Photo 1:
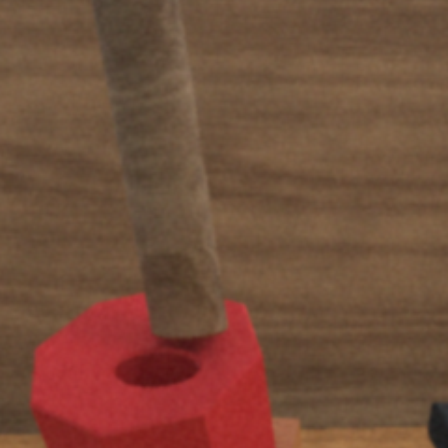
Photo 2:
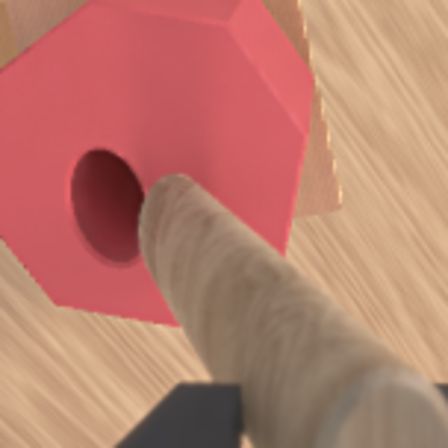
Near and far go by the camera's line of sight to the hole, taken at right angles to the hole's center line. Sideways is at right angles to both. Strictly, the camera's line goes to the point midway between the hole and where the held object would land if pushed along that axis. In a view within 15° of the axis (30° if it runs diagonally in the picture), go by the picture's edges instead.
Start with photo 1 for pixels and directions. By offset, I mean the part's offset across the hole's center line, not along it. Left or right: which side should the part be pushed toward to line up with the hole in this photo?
left
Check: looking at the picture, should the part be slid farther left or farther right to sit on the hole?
Farther left
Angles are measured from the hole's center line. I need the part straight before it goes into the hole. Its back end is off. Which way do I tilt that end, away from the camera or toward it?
Toward the camera.
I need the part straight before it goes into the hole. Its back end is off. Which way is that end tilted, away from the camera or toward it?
Away from the camera.
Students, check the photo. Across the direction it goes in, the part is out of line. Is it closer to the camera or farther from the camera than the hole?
Farther
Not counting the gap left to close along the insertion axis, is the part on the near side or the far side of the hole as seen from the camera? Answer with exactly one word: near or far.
far
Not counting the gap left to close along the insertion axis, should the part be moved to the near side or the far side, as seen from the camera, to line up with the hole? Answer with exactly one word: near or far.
near
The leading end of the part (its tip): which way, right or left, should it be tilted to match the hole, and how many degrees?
Right, 3°
